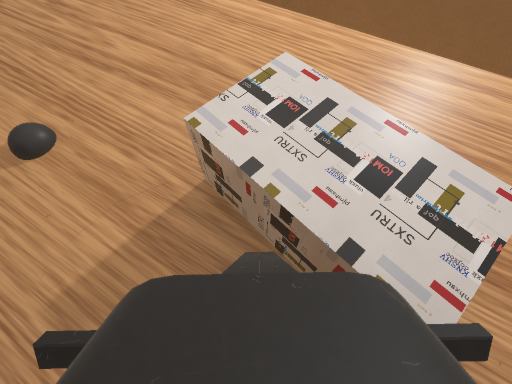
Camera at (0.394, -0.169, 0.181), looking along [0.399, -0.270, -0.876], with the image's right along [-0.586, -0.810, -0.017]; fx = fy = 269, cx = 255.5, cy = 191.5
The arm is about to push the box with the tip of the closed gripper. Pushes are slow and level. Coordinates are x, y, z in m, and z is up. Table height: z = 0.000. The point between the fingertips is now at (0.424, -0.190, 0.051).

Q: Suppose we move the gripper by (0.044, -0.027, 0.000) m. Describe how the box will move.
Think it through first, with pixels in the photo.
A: The push goes from (259, 255) to (251, 167).
In the photo, it goes mostly up.
The center of mass is at (326, 186). Projected to the push's height, it's at (333, 171).
The push's line passes left of the center of mass.
Pushing up, left of the center of mass, turns it clockwise.
Answer: It slides, and turns clockwise by about 10° (seen from above).

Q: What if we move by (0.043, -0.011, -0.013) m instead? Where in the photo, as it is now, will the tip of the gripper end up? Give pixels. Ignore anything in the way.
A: (232, 194)

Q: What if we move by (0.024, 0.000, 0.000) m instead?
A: (232, 218)

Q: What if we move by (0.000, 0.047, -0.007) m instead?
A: (177, 319)

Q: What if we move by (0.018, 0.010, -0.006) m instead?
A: (223, 243)
